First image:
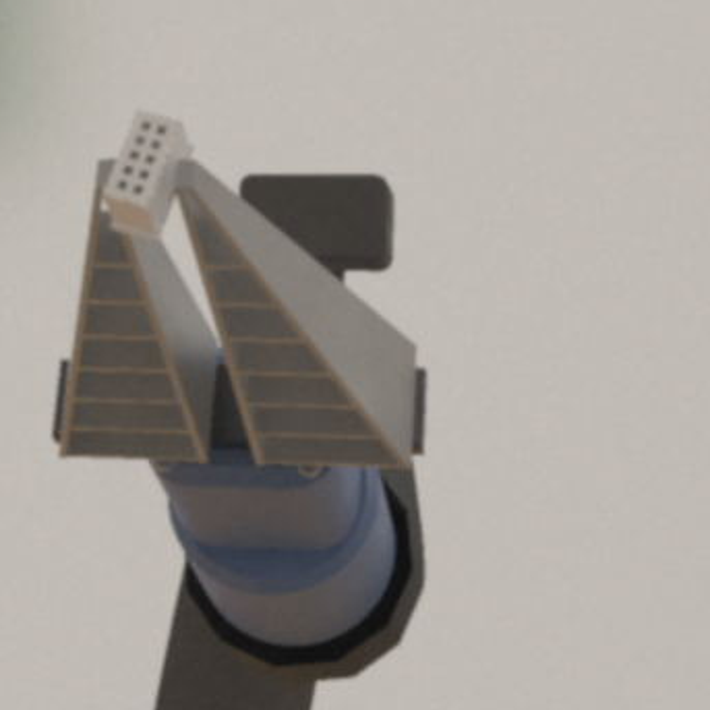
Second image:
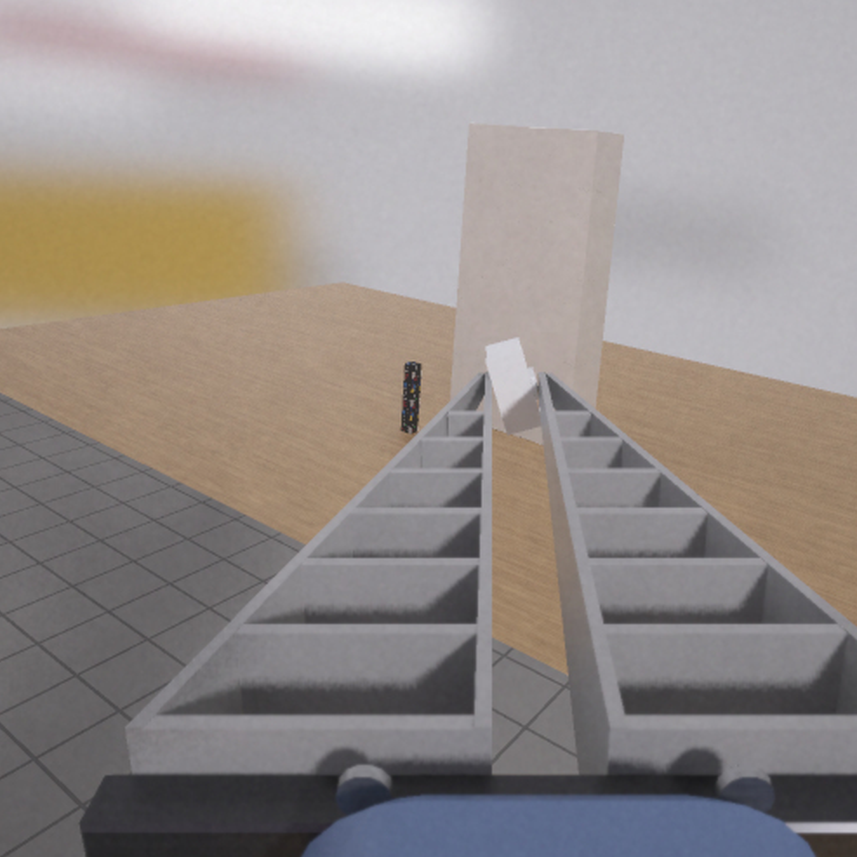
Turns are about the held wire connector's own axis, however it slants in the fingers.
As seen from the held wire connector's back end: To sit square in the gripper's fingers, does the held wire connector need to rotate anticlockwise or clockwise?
clockwise
